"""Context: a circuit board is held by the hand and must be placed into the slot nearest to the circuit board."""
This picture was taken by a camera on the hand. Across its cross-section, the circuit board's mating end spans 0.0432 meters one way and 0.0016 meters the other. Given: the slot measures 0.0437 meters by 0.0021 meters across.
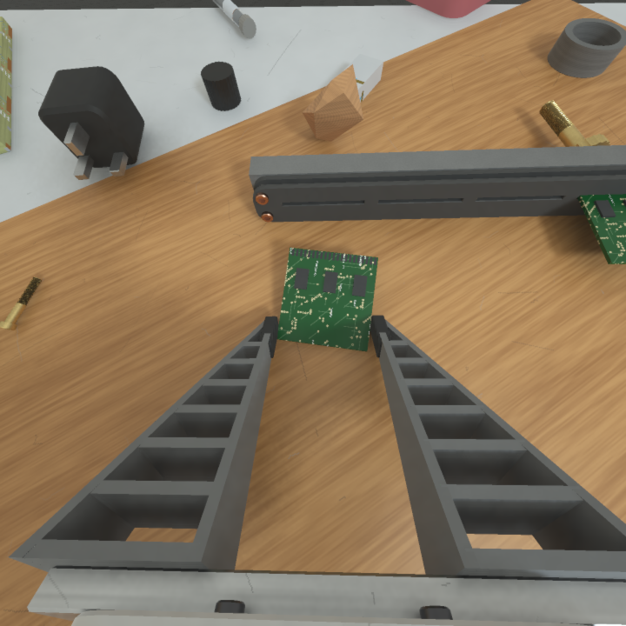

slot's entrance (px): (323, 203)
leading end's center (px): (333, 252)
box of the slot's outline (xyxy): [281, 201, 364, 205]
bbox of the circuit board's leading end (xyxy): [290, 247, 377, 258]
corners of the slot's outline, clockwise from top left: (281, 203), (364, 201), (364, 203), (282, 205)
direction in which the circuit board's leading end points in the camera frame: [0.13, -0.99, 0.07]
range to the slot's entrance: 14.9 cm
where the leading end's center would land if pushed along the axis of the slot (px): (332, 203)
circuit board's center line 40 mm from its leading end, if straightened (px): (335, 331)

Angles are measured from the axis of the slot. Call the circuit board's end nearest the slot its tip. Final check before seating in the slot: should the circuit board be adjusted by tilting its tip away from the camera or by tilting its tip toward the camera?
It should be adjusted by tilting its tip 16° away from the camera.

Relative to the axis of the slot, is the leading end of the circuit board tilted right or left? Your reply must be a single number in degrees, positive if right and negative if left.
9

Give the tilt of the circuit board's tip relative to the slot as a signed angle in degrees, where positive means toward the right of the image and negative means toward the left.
+9°

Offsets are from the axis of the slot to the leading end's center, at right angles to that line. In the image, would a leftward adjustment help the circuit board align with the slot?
Yes

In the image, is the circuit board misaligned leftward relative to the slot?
No
